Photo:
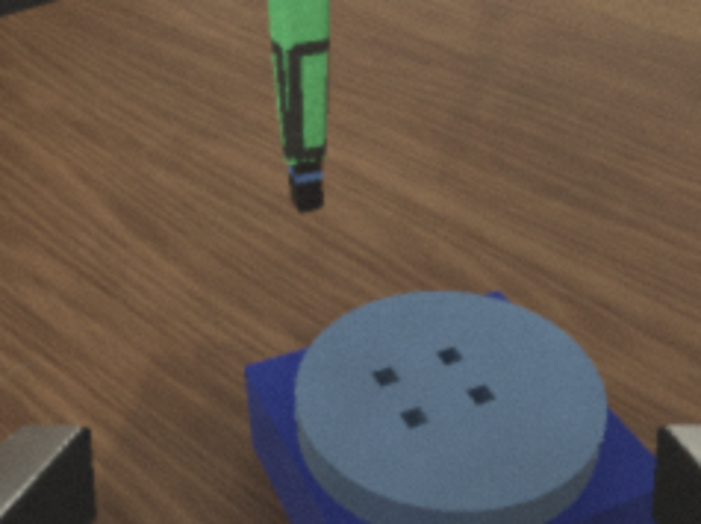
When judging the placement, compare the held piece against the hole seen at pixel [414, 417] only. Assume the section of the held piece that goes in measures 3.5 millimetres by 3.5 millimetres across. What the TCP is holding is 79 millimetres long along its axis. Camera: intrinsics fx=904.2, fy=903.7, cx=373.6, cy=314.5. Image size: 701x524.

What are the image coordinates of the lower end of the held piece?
(306, 205)

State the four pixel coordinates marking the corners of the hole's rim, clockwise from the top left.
(398, 413), (419, 406), (430, 421), (409, 428)

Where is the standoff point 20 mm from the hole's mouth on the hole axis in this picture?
(419, 328)

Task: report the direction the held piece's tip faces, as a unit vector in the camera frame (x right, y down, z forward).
[-0.01, 0.77, 0.64]

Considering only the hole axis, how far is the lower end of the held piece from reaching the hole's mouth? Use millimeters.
46.7 mm

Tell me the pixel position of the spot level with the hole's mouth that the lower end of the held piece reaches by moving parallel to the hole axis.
(316, 444)

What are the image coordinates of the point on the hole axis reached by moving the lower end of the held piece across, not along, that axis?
(429, 181)

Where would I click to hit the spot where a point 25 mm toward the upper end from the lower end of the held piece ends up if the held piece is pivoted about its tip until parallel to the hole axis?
(299, 21)

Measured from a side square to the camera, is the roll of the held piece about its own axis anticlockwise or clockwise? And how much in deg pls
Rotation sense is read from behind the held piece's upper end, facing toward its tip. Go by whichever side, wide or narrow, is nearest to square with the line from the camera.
Unclear from this view: probably between 22.0° clockwise and 24.0° anticlockwise. I'd look again from closer, or from another side.

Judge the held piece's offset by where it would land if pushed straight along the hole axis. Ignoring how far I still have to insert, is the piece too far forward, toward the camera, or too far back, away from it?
It's too far forward.

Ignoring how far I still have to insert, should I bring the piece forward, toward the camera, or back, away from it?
I should bring it back.

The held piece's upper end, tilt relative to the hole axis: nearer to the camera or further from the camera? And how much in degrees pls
further, 0.2°

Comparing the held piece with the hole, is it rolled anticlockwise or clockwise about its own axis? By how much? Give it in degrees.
Hard to tell from this view: probably between 29.0° clockwise and 18.0° anticlockwise. I'd look again from closer, or from another side.
